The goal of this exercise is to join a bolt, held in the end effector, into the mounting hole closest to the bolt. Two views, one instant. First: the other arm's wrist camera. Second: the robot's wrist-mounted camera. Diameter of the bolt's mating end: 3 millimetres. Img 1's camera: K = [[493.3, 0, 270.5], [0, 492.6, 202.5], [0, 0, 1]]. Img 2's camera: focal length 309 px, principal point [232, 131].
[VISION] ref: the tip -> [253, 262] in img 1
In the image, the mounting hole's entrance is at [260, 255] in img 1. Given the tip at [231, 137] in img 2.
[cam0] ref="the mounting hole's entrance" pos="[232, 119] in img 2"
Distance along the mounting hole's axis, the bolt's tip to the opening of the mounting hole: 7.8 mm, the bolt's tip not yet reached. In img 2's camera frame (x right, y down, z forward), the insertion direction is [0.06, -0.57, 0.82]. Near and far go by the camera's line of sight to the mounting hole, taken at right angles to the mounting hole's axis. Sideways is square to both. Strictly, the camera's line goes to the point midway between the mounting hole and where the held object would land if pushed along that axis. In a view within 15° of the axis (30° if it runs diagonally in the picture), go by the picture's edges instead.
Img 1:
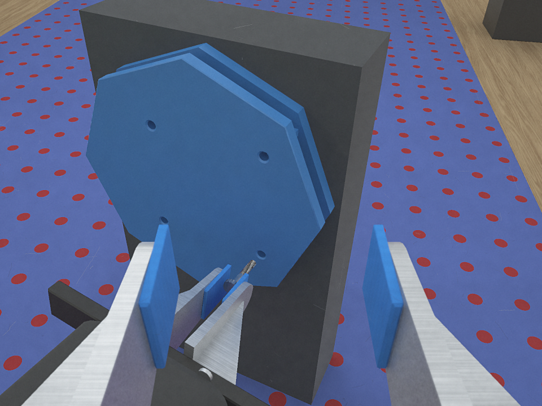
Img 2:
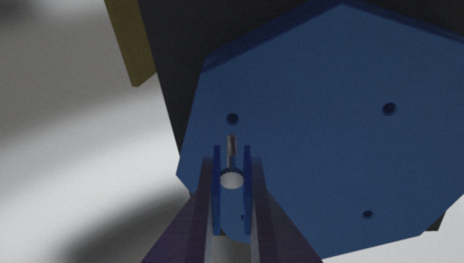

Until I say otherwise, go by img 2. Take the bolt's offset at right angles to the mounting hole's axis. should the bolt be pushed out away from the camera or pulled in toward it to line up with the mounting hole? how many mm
pulled in toward the camera, 2.2 mm
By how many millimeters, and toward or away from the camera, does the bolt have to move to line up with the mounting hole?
2.2 mm toward the camera.
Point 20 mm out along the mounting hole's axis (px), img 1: [240, 284]
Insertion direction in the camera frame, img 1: [0.42, -0.55, 0.72]
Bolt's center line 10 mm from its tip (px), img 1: [241, 275]
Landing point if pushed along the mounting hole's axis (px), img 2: [233, 124]
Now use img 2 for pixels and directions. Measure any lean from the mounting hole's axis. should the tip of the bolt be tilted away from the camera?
yes
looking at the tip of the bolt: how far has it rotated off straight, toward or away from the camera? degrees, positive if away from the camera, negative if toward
-4°
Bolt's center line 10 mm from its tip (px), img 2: [231, 158]
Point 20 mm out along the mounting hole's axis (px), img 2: [228, 155]
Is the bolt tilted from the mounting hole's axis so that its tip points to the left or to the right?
Left
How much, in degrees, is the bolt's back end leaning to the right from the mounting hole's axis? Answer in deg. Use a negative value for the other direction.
4
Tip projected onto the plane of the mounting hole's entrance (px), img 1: [260, 251]
